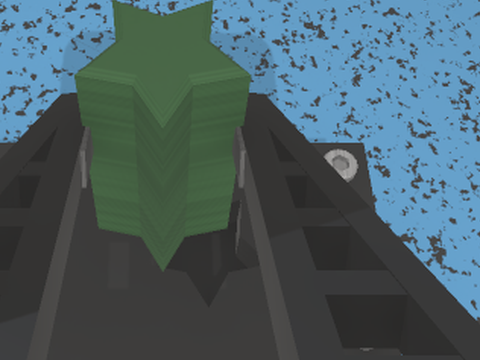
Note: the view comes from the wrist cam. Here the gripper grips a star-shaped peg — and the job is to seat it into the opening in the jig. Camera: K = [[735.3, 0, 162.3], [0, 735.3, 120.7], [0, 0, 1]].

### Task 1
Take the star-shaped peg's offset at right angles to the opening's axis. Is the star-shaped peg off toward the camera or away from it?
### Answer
toward
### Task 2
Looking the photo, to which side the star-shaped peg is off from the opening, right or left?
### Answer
Left
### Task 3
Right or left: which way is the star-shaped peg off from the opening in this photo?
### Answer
It's off to the left.
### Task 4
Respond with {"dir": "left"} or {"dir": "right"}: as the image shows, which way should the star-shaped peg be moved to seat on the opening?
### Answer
{"dir": "right"}
